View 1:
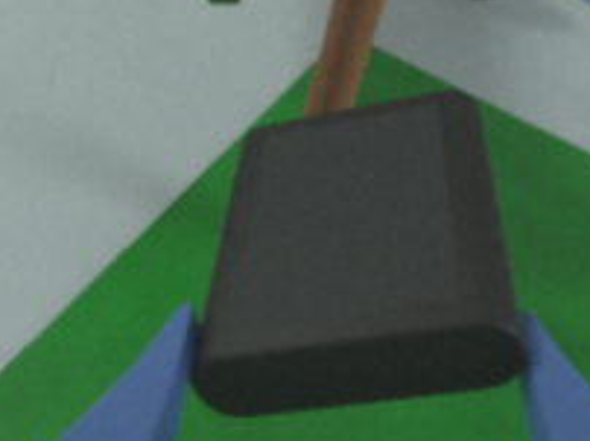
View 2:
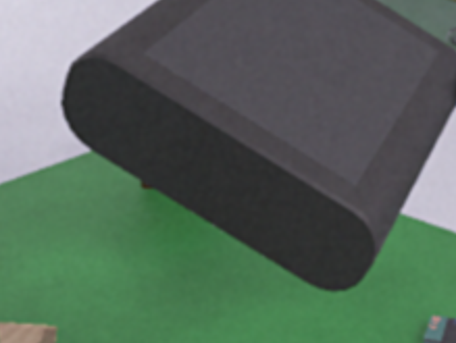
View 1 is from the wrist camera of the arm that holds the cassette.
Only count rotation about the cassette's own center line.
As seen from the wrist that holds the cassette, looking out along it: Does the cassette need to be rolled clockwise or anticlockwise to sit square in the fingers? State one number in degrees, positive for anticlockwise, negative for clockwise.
-14
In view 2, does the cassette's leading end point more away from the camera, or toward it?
Toward
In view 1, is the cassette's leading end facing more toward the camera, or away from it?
Away
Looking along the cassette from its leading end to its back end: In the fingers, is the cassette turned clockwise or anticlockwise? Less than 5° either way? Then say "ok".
Clockwise
